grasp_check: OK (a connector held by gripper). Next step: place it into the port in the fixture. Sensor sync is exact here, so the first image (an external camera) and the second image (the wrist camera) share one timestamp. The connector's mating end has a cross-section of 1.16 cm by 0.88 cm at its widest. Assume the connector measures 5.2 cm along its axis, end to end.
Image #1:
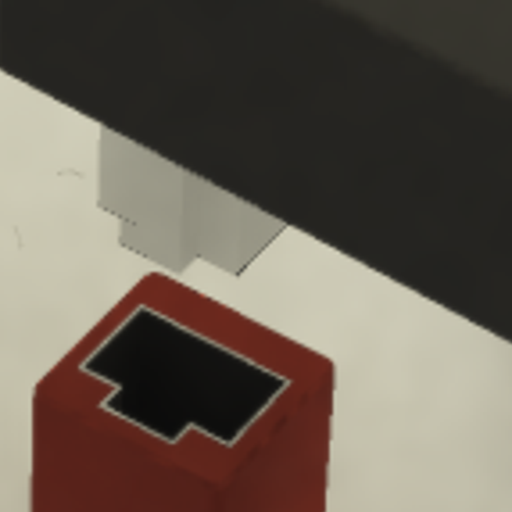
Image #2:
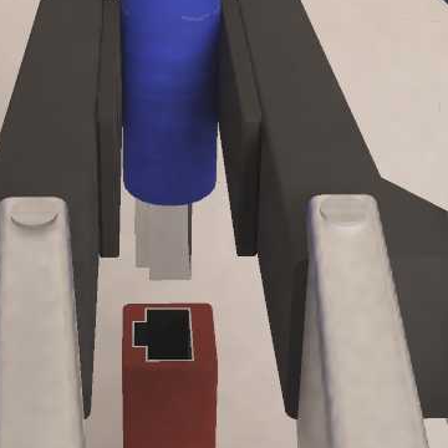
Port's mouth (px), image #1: (184, 375)
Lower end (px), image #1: (193, 217)
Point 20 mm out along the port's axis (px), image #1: (194, 172)
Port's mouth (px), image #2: (168, 333)
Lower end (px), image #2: (169, 258)
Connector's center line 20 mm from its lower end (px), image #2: (169, 153)
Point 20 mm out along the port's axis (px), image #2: (169, 236)
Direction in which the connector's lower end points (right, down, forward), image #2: [0.00, 0.92, 0.39]
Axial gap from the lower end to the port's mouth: 16 mm
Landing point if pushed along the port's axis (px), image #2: (168, 334)
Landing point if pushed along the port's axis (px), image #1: (185, 375)
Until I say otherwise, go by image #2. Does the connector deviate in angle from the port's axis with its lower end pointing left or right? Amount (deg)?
0°
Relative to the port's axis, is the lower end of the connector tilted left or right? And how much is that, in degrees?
0°
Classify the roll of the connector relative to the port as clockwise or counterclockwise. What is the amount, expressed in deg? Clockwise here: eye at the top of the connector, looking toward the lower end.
0°
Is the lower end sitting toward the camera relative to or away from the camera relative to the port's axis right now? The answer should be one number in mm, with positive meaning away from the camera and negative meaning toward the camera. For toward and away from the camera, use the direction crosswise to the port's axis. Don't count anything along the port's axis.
0
